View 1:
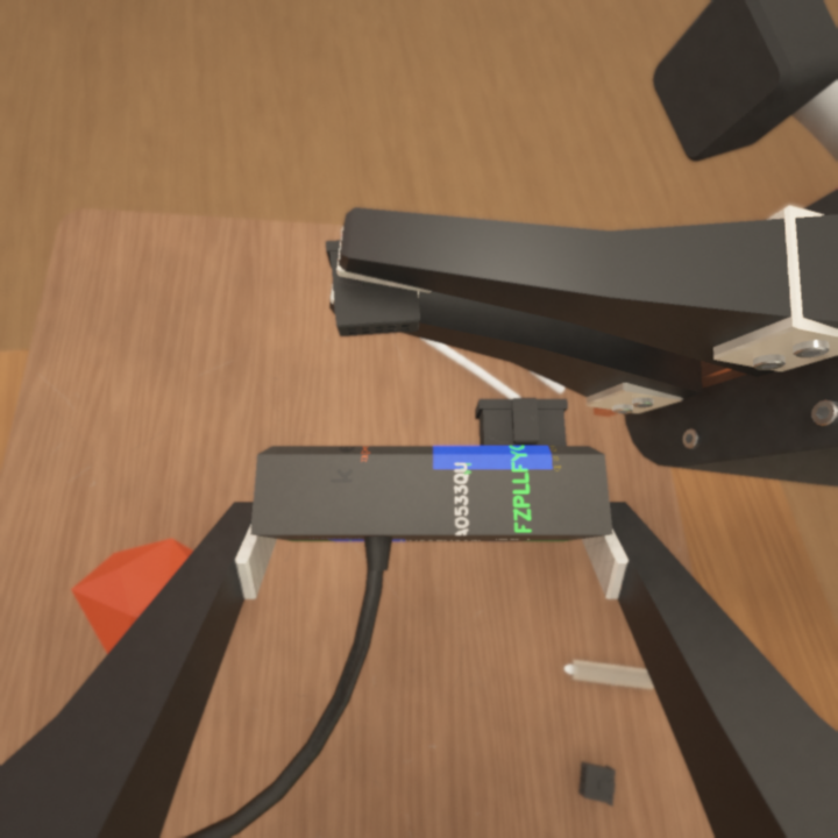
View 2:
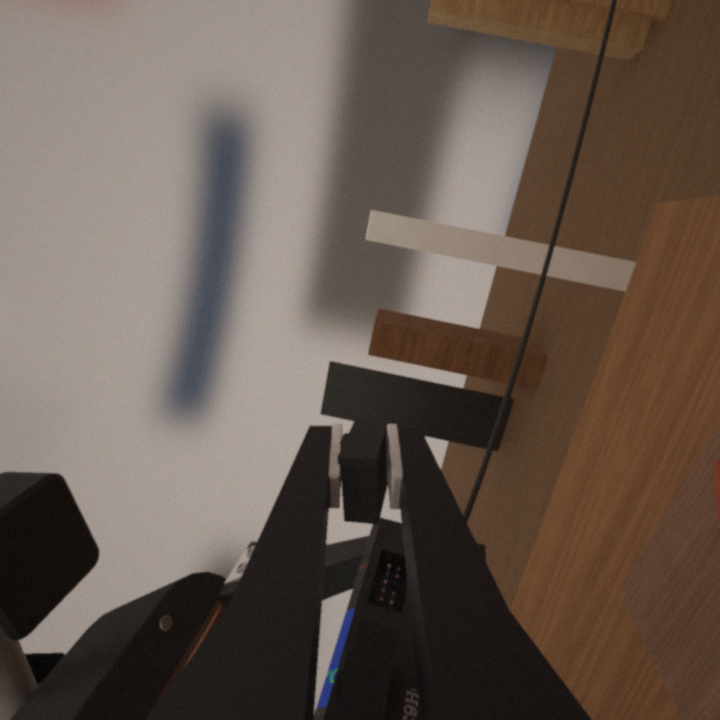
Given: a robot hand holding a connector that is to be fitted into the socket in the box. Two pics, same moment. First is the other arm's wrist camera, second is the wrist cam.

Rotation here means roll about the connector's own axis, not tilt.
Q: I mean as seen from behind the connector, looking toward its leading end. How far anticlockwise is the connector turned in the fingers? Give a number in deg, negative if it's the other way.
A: -11
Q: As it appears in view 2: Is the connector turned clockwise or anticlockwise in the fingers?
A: clockwise
